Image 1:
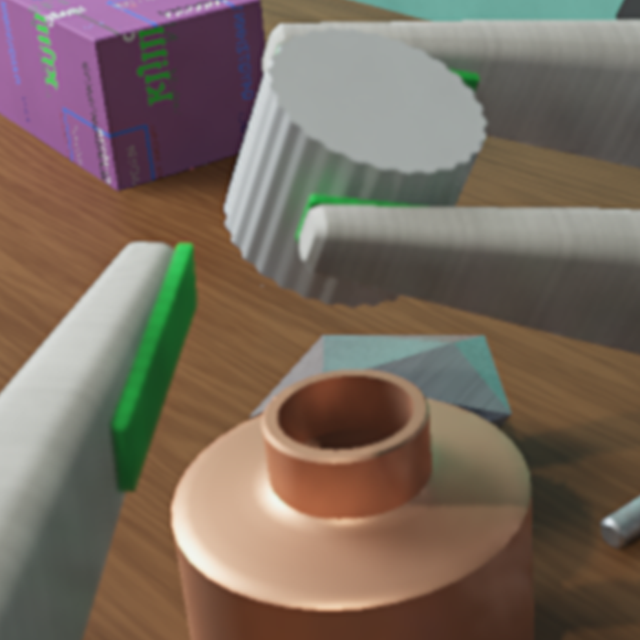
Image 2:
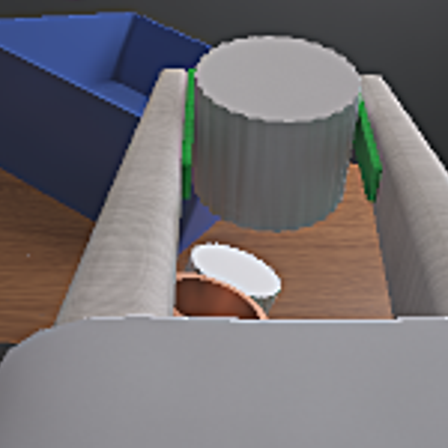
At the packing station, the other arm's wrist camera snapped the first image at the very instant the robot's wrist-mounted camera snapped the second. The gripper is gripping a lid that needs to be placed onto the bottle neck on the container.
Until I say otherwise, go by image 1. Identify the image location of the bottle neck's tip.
(345, 411)
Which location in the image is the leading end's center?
(329, 230)
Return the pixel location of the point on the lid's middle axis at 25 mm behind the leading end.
(373, 112)
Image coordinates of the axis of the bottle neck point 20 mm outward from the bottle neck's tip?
(336, 311)
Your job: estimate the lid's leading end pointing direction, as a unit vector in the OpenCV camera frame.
[-0.32, 0.72, 0.62]
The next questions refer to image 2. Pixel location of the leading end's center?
(268, 181)
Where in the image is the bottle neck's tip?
(214, 305)
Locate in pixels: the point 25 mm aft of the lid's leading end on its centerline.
(277, 87)
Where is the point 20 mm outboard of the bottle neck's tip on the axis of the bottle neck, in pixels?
(244, 237)
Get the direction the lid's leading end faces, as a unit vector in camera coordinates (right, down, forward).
[-0.02, 0.86, 0.50]
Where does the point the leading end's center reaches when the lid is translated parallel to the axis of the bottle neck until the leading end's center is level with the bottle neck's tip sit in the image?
(214, 305)
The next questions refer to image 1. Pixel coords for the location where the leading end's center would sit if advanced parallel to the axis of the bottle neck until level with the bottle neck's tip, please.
(345, 411)
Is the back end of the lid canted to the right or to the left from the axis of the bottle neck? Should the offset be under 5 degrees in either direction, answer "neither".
Right
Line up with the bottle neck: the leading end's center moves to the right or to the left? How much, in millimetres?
0.0 mm
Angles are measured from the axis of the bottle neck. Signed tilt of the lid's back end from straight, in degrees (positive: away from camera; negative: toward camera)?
-17°
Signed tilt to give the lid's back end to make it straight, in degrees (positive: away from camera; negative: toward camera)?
+17°
